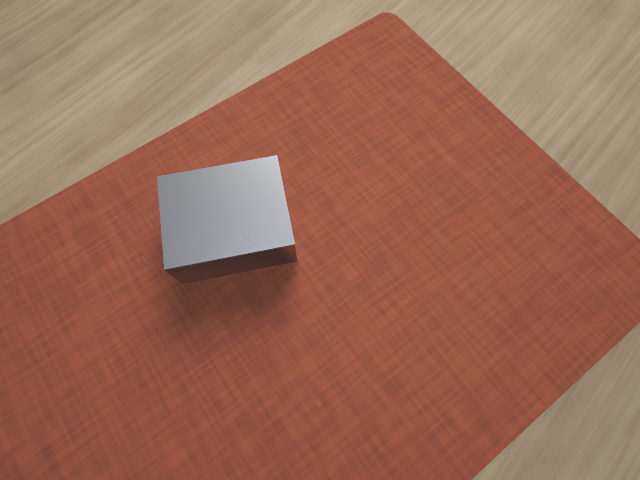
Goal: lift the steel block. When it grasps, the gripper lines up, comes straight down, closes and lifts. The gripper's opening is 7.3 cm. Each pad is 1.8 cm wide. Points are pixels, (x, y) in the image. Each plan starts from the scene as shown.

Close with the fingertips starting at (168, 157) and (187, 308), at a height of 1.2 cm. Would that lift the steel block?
Yes.

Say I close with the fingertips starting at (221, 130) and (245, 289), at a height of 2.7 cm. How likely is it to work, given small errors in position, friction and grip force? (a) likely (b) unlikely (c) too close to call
b

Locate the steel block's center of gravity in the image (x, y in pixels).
(229, 220)

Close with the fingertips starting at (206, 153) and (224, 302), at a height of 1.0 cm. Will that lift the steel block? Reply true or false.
true

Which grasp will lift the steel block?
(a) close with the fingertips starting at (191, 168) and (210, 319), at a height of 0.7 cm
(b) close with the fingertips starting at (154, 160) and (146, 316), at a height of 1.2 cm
(a)

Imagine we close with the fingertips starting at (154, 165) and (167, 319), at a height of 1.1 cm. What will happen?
It's held firmly, and lifts cleanly.

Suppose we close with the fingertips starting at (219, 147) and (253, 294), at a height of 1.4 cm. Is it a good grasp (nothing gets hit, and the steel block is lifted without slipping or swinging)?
Yes.

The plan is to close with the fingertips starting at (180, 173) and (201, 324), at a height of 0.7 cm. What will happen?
It's held firmly, and lifts cleanly.
